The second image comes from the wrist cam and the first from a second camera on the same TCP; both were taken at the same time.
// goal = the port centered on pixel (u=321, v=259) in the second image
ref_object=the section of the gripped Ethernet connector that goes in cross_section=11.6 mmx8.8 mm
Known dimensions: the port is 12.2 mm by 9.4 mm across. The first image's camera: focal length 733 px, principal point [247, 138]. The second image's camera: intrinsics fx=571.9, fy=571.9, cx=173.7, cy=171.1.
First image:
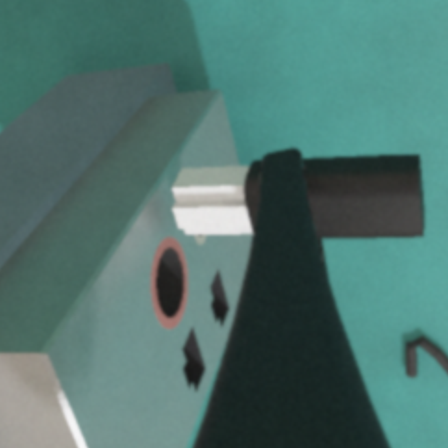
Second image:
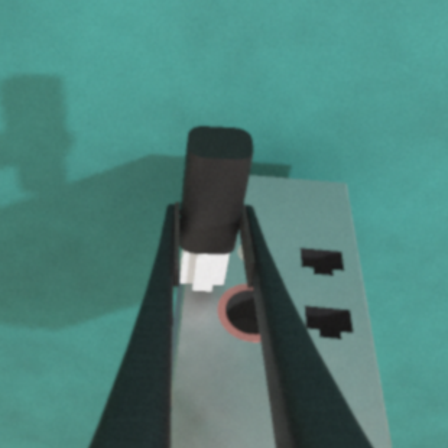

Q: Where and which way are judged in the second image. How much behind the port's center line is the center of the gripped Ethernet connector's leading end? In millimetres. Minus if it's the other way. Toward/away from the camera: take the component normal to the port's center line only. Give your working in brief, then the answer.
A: The second image: tip at [201, 274], port at [321, 259]
The first image: tip at [183, 201], port at [220, 298]
Let g be the gap along the axis, d the offset away from the second image's camera, and s the offset to the right in the second image
s ≈ -32.1 mm
In the second image it looks -14.2 mm out along the axis: 0.66 g + 0.74 d + 0.1 s = -14.2
In the first image it looks -7.4 mm out along the axis: 0.94 g + 0.31 d + 0.17 s = -7.4
Solving: g = 4.0 mm, d = -18.4 mm
Answer: -18.4
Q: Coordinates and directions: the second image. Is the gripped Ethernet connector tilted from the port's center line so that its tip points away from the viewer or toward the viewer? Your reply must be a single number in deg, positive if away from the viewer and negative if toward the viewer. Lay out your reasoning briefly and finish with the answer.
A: If it were straight, the gripped Ethernet connector would be seen about 37° from end-on
It's seen about 38° from end-on
Its tail end leans 38 - 37 = 1° away from the viewer, so its tip points toward the viewer
Answer: -1
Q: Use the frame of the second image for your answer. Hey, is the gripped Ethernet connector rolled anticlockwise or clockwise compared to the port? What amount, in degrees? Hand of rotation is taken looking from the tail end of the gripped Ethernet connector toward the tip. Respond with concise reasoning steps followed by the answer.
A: Across its tip, its midline runs from [180, 273] to [222, 275]
Matched to the port, that would run from [180, 272] to [222, 277]
So it's rolled about 5° anticlockwise
Answer: Anticlockwise, 5°
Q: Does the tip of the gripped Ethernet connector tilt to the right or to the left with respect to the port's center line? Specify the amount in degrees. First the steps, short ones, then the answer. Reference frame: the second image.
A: Tip at [201, 274]
30 mm back along its center line: [212, 197]
If it were straight, that would be at [207, 197]
The difference has a component of 4.8 px to the right
At about 4.16 px/mm, that's 4.8 / 4.16 = 1.2 mm
Its tail end leans asin(1.2 / 30) = 2° that way, so its tip points to the left
Answer: Left, 2°
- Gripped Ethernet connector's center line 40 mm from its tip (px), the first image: [382, 196]
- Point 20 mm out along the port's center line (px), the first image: [301, 297]
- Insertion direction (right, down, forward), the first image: [-0.95, 0.08, 0.31]
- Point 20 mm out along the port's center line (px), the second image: [336, 211]
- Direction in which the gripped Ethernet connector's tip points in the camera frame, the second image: [-0.06, 0.74, 0.67]
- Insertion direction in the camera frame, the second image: [-0.02, 0.74, 0.68]
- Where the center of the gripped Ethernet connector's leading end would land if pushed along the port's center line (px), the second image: [200, 283]
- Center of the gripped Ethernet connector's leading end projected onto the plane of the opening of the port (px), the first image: [165, 202]
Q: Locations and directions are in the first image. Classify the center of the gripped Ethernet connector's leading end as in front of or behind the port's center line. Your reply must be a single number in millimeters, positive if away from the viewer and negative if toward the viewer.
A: -30.1
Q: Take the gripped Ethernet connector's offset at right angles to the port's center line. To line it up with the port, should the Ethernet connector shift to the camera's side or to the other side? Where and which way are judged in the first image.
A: the other side
